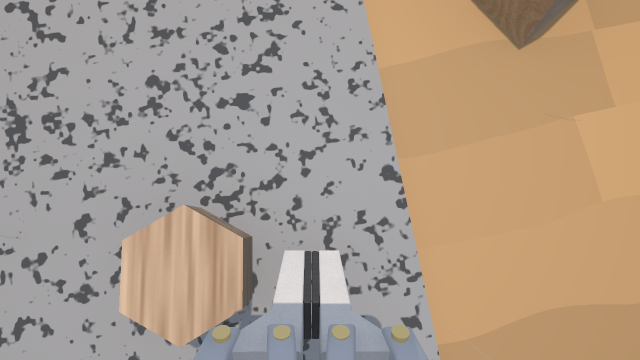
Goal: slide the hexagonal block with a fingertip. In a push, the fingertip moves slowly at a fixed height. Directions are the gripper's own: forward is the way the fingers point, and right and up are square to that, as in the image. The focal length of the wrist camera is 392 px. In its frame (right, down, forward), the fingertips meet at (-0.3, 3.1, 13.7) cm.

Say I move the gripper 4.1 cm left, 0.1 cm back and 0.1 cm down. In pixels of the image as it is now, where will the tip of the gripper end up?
(193, 273)

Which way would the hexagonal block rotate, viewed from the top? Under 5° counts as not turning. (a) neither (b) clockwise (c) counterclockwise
a
